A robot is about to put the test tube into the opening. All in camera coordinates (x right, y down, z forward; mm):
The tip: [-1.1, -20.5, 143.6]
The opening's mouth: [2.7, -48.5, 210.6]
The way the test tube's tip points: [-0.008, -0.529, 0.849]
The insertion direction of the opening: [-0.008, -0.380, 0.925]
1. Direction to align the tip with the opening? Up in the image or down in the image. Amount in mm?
Up, 0.4 mm
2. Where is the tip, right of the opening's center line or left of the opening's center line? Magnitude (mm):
Left, 4.4 mm
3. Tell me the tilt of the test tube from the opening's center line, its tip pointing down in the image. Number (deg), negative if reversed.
-10
